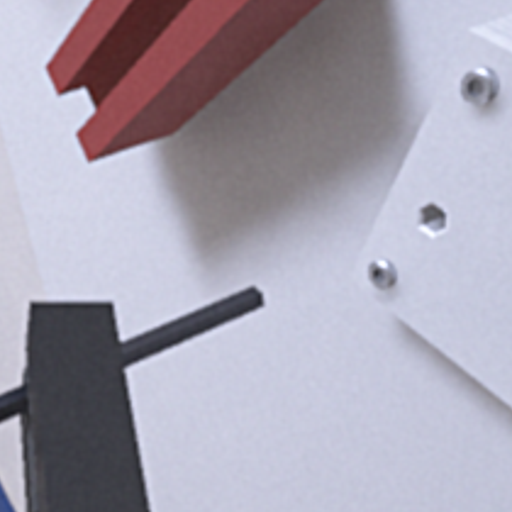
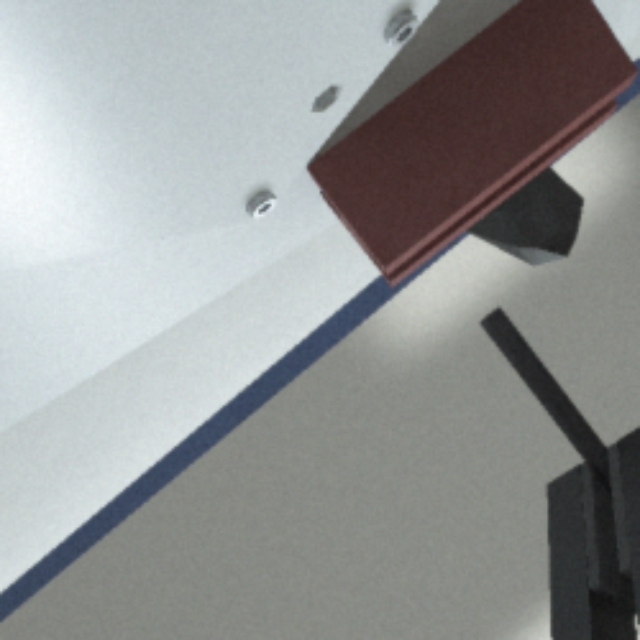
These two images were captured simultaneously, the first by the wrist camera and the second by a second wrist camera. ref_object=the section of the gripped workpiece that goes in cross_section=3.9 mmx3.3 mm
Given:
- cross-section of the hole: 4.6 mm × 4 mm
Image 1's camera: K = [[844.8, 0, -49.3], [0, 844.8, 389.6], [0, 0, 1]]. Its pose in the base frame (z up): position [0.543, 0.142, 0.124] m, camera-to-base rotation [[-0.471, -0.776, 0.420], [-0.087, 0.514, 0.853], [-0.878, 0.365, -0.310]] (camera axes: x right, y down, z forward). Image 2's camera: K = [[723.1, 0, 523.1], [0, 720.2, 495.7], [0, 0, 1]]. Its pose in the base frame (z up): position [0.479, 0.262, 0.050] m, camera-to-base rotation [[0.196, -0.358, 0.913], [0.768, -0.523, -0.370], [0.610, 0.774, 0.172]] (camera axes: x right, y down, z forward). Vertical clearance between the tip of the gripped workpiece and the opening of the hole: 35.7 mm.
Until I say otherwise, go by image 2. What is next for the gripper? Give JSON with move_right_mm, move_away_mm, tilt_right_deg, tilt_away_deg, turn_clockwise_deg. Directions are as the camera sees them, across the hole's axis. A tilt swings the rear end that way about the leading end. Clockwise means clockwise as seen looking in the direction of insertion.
{"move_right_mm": 0.1, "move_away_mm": 0.2, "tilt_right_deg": 0, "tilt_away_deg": 0, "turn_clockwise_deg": 0}
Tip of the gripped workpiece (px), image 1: (256, 297)
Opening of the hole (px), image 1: (432, 219)
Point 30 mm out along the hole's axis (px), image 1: (285, 283)
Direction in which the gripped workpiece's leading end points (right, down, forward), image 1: [0.88, -0.37, 0.31]
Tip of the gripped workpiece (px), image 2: (489, 314)
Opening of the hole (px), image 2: (326, 99)
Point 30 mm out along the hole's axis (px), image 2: (465, 280)
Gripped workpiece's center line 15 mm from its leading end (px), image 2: (552, 397)
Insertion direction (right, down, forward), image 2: [-0.61, -0.77, -0.17]
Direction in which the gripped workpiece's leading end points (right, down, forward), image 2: [-0.61, -0.77, -0.17]
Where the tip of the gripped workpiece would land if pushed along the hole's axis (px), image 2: (325, 99)
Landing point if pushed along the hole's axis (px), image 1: (433, 220)
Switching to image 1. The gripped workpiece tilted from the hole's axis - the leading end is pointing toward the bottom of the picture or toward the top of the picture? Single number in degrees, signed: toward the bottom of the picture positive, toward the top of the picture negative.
0
